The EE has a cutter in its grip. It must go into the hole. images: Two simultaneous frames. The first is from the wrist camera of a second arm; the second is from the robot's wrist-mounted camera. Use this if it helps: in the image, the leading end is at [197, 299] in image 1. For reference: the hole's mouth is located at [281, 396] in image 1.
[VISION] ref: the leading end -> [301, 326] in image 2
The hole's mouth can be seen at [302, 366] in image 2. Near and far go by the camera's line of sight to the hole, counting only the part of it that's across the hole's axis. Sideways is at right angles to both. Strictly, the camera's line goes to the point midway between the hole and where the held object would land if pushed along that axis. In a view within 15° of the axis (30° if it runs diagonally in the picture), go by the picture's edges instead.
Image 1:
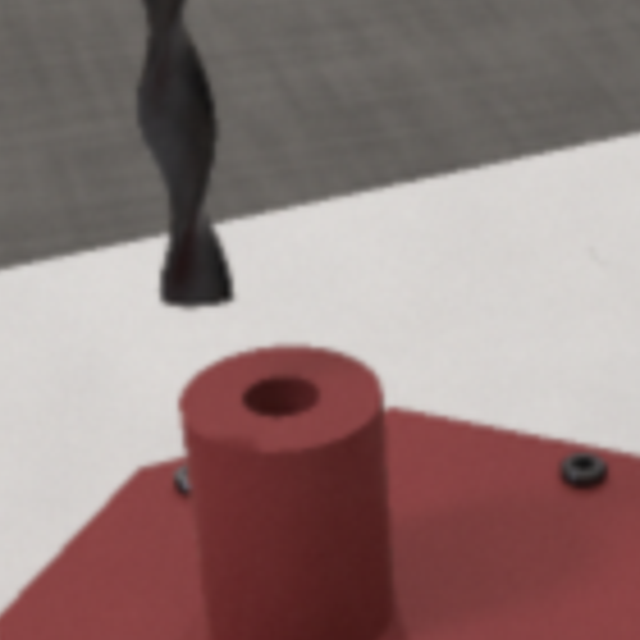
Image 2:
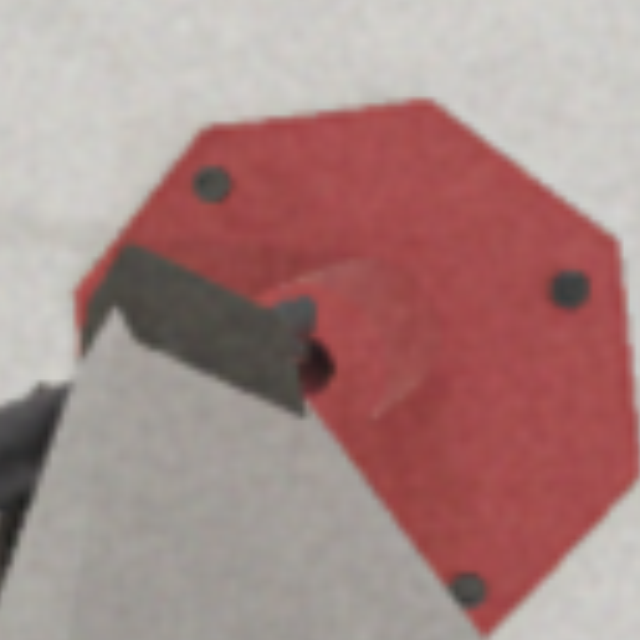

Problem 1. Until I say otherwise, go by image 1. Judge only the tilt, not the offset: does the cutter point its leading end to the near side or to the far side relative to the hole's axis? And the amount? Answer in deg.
0.0°
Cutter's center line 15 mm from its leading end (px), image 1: [179, 146]
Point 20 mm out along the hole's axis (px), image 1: [263, 201]
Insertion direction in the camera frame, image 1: [0.02, 0.78, 0.63]
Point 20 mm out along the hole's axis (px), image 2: [235, 402]
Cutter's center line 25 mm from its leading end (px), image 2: [207, 369]
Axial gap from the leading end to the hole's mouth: 9.7 mm
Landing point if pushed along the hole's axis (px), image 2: [330, 312]
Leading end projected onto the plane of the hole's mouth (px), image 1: [207, 391]
